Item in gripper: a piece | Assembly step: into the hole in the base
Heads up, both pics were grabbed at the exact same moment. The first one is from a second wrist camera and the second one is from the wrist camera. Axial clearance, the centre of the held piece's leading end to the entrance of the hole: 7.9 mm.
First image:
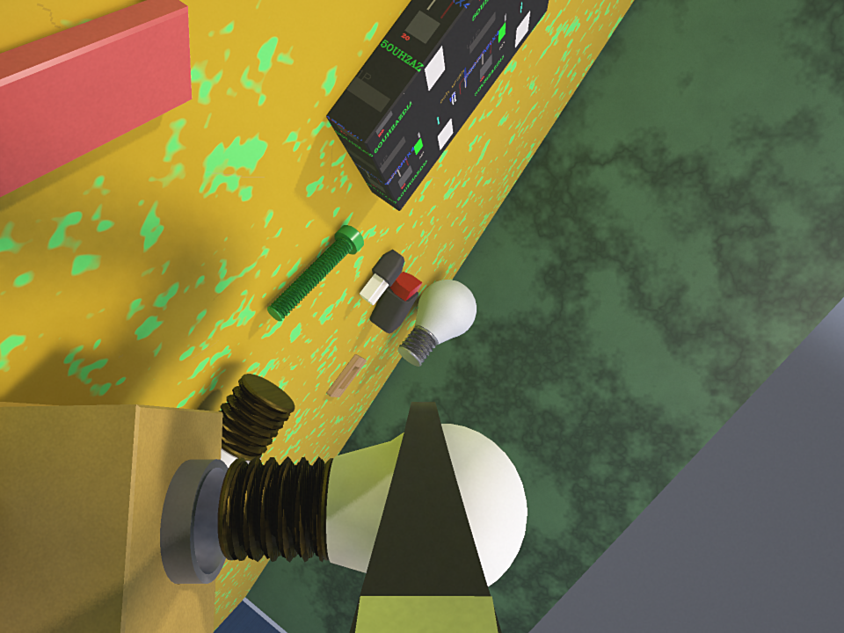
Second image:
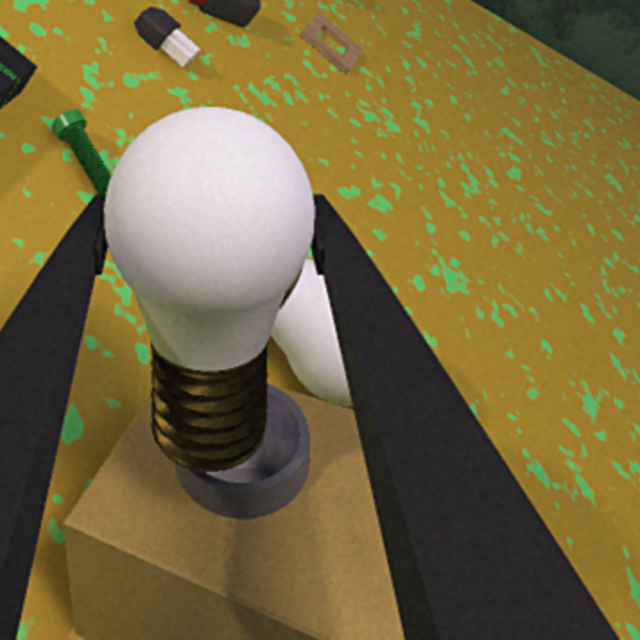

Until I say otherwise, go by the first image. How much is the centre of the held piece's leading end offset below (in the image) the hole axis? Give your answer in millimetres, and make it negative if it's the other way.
-3
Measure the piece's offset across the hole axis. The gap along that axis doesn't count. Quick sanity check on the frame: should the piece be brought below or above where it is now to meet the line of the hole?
Below
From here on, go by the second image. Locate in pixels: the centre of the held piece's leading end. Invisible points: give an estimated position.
(209, 426)
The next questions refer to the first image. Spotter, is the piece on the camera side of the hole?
Yes
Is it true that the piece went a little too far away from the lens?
No
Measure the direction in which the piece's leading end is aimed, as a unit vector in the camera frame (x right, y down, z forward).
[-1.00, 0.00, 0.00]
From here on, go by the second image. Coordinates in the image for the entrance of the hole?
(241, 431)
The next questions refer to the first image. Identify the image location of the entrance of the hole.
(214, 519)
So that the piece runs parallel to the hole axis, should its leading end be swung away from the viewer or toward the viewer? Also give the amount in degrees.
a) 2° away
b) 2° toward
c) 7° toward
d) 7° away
a
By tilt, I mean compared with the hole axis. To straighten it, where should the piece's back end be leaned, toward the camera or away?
It should be leaned toward the camera.
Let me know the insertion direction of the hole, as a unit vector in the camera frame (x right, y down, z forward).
[-1.00, 0.02, 0.03]
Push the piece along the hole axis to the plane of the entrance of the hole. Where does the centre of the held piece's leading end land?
(202, 508)
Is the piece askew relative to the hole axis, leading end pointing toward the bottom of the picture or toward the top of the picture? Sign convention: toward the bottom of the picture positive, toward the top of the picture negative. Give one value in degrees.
-1
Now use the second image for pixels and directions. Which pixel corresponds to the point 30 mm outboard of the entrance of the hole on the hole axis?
(238, 323)
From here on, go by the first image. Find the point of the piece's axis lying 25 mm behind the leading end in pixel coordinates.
(330, 508)
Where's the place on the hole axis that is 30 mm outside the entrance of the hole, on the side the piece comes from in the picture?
(324, 518)
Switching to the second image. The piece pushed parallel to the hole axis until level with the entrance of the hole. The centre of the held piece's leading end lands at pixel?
(210, 454)
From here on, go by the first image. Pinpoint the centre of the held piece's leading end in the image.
(232, 507)
